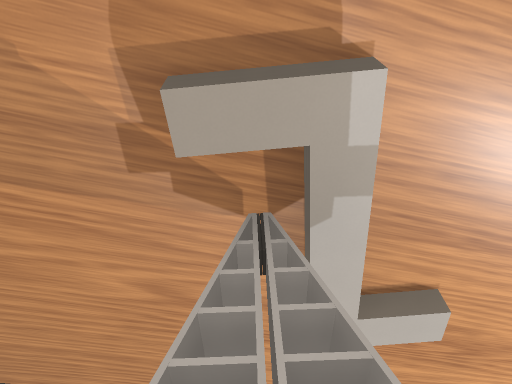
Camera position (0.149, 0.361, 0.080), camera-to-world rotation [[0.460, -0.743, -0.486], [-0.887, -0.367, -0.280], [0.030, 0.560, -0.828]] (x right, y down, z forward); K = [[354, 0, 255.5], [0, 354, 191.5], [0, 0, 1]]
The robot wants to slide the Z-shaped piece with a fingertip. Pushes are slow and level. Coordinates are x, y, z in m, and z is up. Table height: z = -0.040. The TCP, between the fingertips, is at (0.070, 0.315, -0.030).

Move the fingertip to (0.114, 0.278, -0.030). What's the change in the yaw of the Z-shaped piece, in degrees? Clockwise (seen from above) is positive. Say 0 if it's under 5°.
26

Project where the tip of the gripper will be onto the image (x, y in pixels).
(403, 179)

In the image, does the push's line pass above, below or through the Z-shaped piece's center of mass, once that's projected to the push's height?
Above it
